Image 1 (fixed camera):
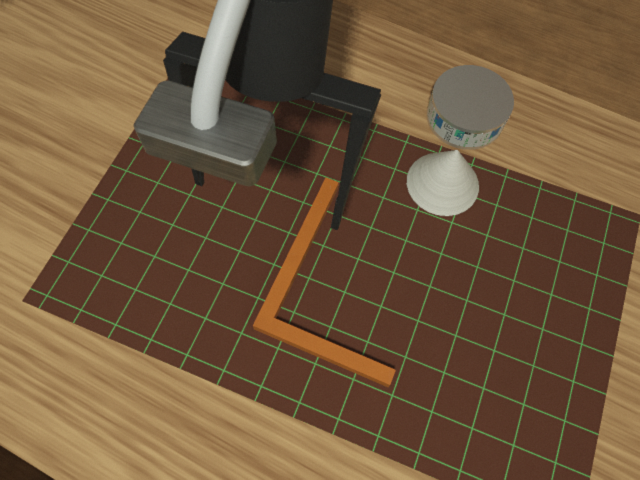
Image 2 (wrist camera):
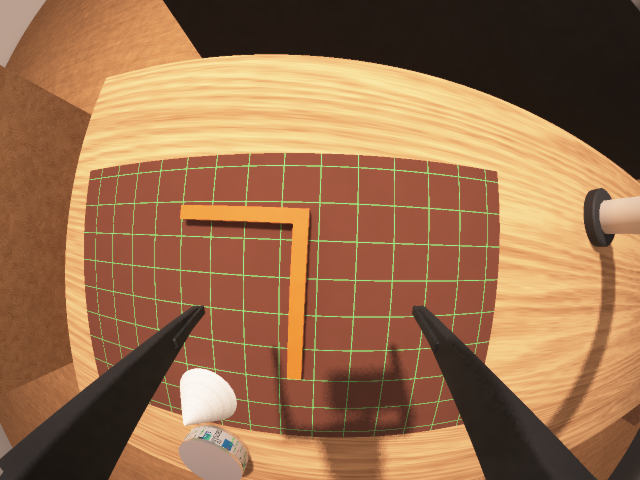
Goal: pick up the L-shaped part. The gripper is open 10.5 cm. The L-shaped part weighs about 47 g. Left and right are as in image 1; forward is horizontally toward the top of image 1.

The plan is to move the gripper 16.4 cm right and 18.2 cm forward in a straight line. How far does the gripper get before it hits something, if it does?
All the way
